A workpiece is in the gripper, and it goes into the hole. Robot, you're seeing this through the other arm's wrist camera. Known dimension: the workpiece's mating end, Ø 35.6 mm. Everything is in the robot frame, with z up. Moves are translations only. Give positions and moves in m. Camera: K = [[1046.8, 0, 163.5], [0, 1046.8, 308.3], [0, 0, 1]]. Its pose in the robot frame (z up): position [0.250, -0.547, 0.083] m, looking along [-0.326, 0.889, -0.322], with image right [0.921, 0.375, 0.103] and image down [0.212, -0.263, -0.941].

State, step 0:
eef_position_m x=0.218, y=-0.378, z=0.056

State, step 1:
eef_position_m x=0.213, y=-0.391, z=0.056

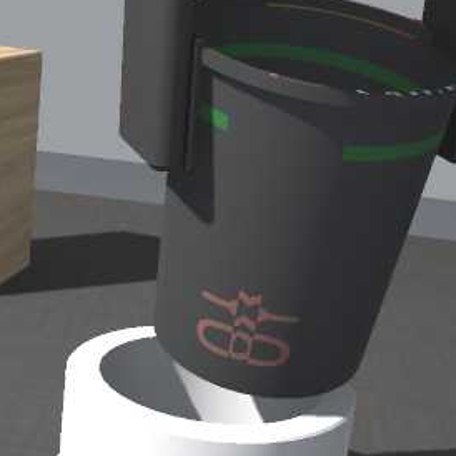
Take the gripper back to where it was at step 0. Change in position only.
x=0.005, y=0.013, z=0.000

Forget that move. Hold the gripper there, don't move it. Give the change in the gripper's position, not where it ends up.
x=0.000, y=0.000, z=0.000
